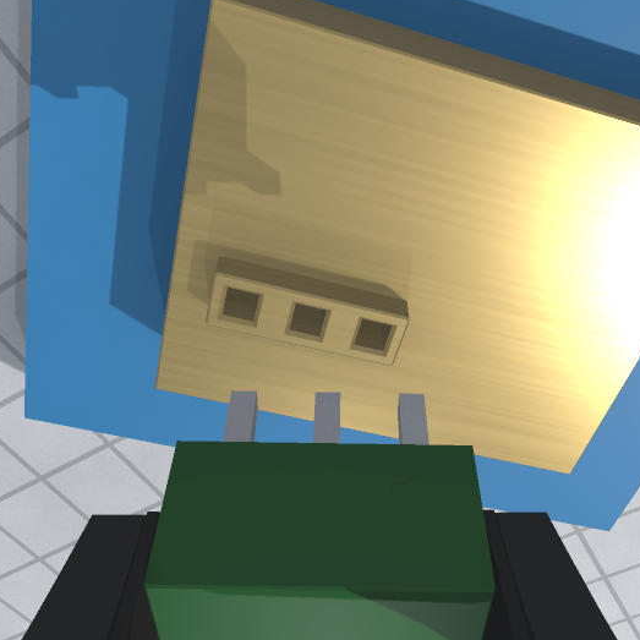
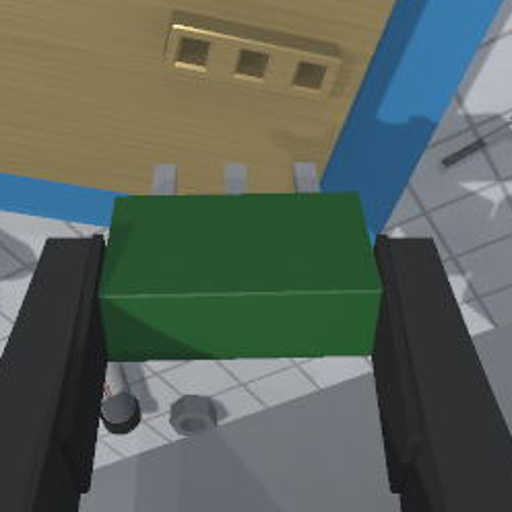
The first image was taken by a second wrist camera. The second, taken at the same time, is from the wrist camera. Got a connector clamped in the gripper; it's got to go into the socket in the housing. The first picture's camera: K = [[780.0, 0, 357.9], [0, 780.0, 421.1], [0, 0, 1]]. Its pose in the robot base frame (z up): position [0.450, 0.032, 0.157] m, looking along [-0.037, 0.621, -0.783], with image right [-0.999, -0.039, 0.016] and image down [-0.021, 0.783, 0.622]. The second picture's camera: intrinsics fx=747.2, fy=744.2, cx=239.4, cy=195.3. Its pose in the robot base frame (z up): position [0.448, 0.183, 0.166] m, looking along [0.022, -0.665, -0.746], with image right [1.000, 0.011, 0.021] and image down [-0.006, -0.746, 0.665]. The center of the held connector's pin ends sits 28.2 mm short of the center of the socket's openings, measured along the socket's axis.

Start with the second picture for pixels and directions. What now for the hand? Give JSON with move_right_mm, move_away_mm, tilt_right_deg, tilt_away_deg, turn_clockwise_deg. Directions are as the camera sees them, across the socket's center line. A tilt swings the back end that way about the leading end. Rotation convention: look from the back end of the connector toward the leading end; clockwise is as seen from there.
{"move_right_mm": 4.1, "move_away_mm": -3.7, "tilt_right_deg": -1, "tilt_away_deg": 5, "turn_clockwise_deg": 14}

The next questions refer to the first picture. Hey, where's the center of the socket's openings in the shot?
(307, 322)

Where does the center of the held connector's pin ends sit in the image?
(328, 401)

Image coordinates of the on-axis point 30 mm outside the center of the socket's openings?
(300, 429)

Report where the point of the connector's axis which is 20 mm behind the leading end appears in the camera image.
(324, 507)

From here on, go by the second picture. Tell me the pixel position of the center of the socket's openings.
(252, 66)

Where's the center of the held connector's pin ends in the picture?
(235, 171)

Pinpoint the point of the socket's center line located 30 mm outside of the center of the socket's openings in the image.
(258, 161)

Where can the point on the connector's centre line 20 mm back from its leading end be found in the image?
(238, 247)

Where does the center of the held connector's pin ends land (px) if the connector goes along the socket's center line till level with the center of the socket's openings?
(232, 82)

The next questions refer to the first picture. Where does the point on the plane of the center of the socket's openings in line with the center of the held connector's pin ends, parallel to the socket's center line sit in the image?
(330, 303)
